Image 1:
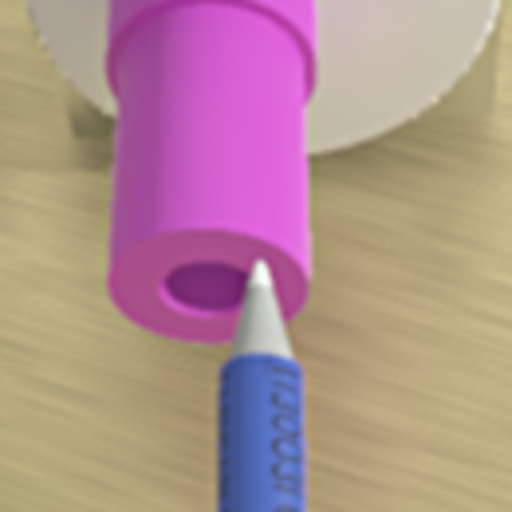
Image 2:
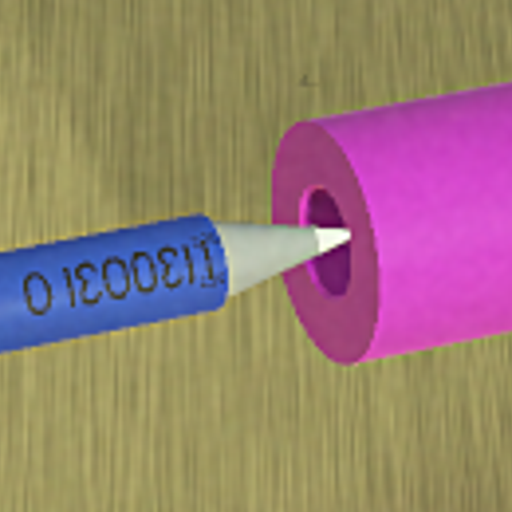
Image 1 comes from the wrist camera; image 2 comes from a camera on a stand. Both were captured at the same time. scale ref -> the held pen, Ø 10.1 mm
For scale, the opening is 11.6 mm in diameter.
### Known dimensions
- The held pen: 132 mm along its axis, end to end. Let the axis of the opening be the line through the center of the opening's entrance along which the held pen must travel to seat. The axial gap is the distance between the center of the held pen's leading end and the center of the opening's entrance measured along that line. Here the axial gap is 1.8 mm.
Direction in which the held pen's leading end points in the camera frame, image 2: [0.94, -0.18, 0.31]
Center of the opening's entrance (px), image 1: (208, 289)
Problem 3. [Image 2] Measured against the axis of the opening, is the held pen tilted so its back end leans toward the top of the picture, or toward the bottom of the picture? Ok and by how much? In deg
0 deg
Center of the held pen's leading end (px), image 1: (259, 264)
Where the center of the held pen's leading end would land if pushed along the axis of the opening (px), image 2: (363, 231)
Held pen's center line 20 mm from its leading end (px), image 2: (170, 269)
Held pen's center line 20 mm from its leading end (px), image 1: (260, 405)
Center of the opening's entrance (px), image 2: (324, 243)
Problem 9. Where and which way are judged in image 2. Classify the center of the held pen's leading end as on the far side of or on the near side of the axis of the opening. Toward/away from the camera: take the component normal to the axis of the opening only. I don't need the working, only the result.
Near side
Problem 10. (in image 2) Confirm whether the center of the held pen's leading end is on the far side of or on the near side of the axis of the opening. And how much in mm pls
10 mm to the near side
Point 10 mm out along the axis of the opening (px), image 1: (207, 355)
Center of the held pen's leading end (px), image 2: (347, 234)
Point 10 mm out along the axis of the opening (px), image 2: (238, 260)
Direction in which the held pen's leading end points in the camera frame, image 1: [-0.02, -0.89, 0.45]
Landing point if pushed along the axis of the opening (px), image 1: (259, 252)
